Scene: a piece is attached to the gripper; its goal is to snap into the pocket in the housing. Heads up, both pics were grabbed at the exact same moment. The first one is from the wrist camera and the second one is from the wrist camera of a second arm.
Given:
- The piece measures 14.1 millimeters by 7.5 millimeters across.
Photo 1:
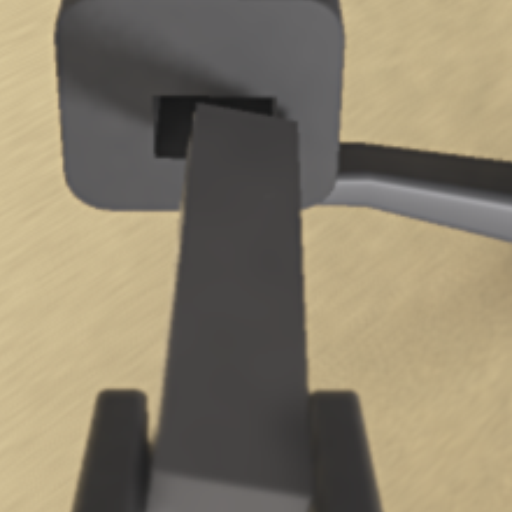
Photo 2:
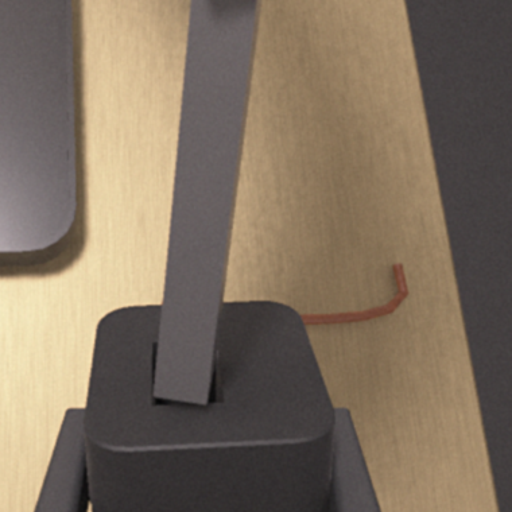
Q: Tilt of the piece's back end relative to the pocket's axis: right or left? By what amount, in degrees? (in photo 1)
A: 1.6 deg left
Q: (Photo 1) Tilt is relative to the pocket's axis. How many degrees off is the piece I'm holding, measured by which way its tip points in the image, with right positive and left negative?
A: 1.6°
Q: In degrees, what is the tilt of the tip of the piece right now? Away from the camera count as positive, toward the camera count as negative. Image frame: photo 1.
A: +6.7°
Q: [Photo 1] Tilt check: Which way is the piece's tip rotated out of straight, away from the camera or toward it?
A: The tip is rotated 6.7° away from the camera.
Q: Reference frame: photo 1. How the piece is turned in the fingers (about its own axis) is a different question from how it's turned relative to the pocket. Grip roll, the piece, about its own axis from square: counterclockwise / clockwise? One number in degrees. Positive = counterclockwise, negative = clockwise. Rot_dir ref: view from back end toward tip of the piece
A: -10.5
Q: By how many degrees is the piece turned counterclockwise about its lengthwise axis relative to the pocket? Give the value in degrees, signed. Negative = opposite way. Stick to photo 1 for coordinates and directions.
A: -10.4
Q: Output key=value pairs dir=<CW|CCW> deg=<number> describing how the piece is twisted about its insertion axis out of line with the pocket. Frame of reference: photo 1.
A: dir=CW deg=10.4
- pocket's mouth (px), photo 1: [214, 127]
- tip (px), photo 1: [242, 135]
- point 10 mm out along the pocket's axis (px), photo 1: [213, 169]
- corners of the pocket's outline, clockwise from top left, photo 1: [152, 95], [276, 96], [275, 159], [154, 158]
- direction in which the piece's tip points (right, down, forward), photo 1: [0.02, -0.40, 0.92]
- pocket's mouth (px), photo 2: [185, 370]
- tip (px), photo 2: [186, 375]
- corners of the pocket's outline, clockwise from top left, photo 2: [152, 342], [215, 339], [224, 402], [151, 406]
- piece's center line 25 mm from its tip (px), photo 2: [204, 219]
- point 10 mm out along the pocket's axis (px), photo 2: [184, 314]
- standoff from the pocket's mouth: 1.8 mm
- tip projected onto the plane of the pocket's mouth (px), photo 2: [187, 385]
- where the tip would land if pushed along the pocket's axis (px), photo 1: [242, 127]
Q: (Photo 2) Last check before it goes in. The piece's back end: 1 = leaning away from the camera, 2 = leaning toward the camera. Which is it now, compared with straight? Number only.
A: 1
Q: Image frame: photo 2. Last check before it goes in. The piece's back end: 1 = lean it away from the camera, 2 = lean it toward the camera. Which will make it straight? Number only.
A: 2
